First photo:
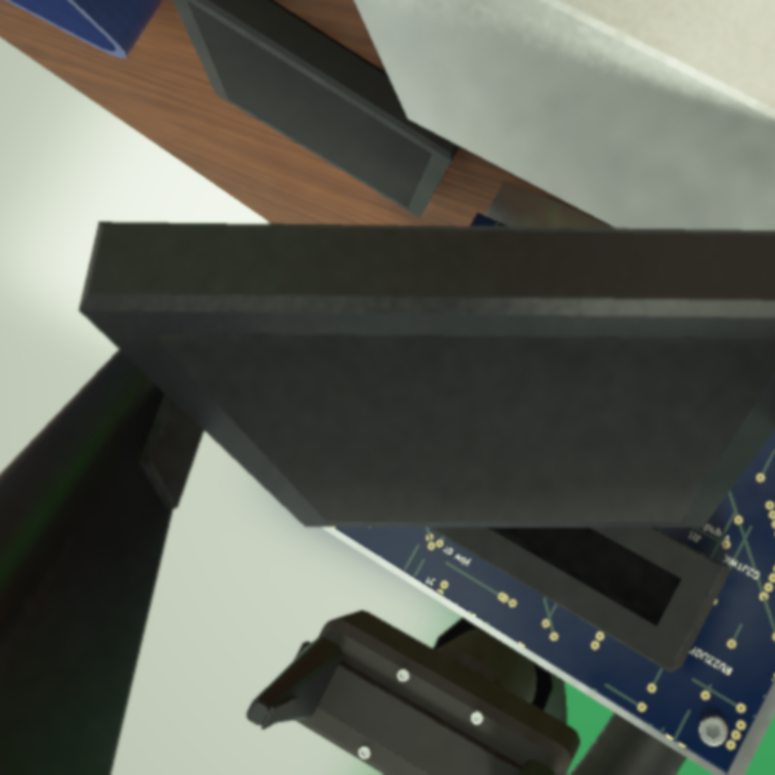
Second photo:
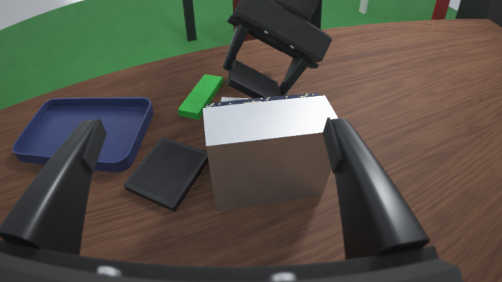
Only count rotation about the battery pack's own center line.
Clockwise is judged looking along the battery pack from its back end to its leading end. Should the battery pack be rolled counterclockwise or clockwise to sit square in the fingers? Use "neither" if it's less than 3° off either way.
neither
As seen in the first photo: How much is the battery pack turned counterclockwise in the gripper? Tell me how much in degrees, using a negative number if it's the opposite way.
0
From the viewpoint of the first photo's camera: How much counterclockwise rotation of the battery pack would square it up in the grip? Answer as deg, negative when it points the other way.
0
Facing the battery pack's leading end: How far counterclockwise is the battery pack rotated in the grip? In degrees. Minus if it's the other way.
0
